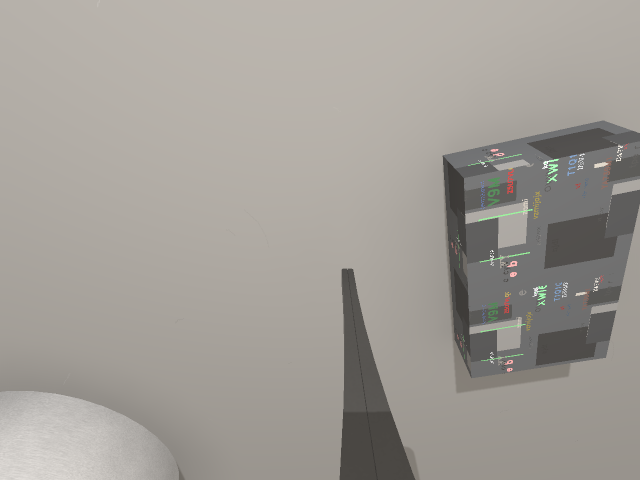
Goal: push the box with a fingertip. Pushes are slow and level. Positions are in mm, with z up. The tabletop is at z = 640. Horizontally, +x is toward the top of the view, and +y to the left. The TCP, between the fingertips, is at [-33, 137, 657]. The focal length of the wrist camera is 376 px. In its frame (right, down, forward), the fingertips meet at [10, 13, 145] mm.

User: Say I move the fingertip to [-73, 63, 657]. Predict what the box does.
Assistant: It slides, and turns counterclockwise by about 20° (seen from above).

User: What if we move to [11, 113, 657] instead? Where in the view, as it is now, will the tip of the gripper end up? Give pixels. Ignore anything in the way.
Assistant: [424, 163]

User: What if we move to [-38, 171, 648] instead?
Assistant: [262, 270]
